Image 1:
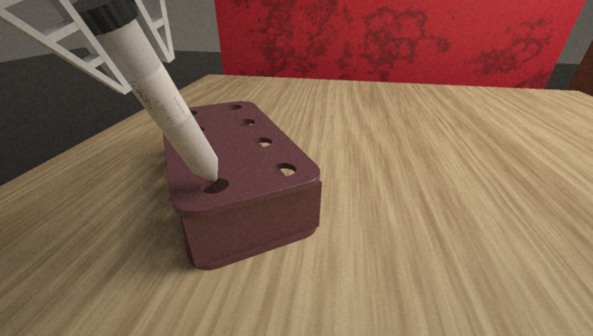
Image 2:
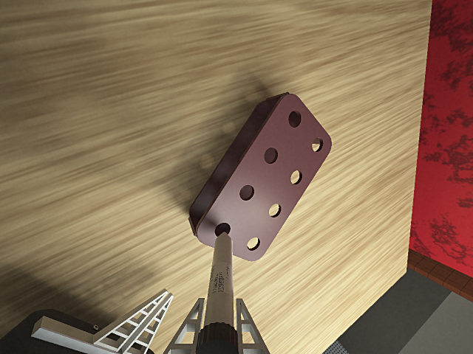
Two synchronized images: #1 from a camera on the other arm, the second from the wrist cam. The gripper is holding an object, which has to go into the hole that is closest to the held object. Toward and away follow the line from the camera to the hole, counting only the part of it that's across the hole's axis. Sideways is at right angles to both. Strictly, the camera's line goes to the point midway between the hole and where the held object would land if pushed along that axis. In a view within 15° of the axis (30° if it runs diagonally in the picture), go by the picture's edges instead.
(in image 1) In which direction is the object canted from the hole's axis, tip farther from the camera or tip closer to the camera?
Farther

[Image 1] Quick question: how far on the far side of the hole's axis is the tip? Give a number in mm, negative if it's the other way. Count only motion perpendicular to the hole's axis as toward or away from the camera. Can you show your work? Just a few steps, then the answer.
Image 1: tip at (214, 178), hole at (214, 185)
Image 2: tip at (224, 233), hole at (222, 230)
Let g be the gap along the axis, d the offset away from image 1's camera, and s the offset to the right in image 1
s ≈ 0.3 mm
In image 1 it looks 3.5 mm out along the axis: 0.83 g + 0.55 d = 3.5
In image 2 it looks -0.5 mm across the axis (right is positive): 0.93 d + 0.36 s = -0.5
Solving: g = 4.7 mm, d = -0.7 mm
Answer: -0.7

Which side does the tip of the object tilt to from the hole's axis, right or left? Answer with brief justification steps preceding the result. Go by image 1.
Tip at (214, 178)
50 mm back along its center line: (162, 100)
If it were straight, that would be at (196, 81)
The difference has a component of 35.9 px left
At about 2.63 px/mm, that's 35.9 / 2.63 = 13.7 mm
Its tail end leans asin(13.7 / 50) = 16° that way, so its tip points right
Answer: Right
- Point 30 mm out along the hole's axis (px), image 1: (205, 133)
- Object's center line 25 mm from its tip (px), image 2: (223, 252)
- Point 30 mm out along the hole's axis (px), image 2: (236, 250)
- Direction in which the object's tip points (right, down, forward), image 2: [-0.05, -0.27, 0.96]
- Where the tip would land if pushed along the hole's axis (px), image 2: (222, 231)
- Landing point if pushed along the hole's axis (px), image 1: (215, 186)

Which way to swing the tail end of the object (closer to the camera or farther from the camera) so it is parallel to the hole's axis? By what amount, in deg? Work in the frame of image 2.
10° farther
